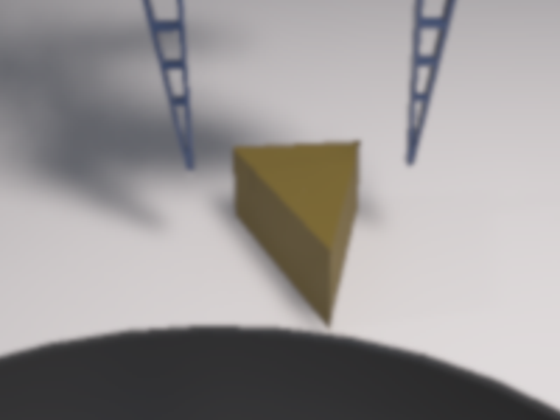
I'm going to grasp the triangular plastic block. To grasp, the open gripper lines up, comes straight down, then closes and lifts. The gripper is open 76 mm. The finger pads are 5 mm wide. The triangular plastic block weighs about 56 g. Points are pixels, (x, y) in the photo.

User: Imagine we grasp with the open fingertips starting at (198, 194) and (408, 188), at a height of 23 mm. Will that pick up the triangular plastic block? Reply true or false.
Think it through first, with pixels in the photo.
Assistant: Way in: clear.
The fingers overlap it by 7 mm from their tips.
Width at the pads: 34 mm
Once gripped, the pads press on it about 15° from head-on.
Weight: about 56 g
Center of mass: (306, 210), 1 mm horizontally from the middle of where it's gripped
The pads can hold that.
Answer: true
